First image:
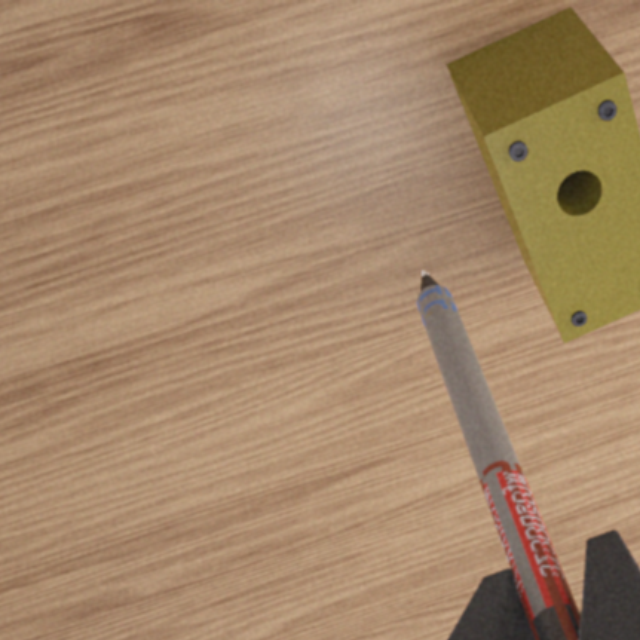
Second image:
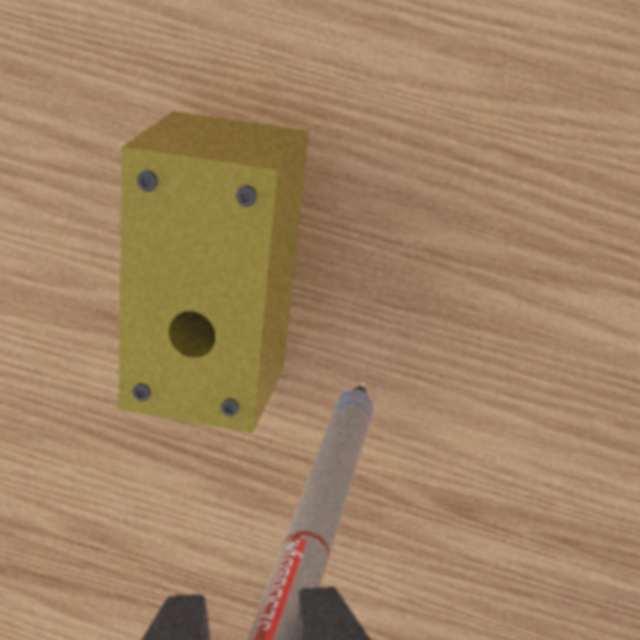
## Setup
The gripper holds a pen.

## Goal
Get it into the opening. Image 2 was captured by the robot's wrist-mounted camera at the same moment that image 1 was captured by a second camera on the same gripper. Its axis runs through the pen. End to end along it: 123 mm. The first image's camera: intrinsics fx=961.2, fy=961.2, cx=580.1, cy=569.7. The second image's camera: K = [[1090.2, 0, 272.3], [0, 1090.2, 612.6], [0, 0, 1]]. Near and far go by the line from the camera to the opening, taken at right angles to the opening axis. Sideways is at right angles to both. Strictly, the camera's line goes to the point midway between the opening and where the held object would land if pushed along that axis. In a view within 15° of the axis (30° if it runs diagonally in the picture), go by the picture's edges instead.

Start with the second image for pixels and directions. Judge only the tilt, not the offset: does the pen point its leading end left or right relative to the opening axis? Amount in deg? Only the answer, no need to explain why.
0 degrees
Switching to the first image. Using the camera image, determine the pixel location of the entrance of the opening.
[579, 193]
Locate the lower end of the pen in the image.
[423, 271]
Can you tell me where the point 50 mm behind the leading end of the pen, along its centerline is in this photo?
[478, 415]
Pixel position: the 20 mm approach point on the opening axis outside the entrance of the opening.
[608, 239]
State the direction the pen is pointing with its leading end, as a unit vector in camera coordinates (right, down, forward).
[-0.30, -0.72, 0.63]
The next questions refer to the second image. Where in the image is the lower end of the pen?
[362, 384]
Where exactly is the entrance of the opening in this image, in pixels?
[192, 334]
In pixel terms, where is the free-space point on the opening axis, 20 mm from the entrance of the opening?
[166, 370]
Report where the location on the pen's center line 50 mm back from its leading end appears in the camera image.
[323, 499]
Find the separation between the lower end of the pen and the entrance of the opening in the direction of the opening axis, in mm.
6 mm
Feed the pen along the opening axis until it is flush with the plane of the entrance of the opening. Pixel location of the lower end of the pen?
[366, 373]
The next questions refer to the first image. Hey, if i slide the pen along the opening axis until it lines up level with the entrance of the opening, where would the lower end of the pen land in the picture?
[418, 257]
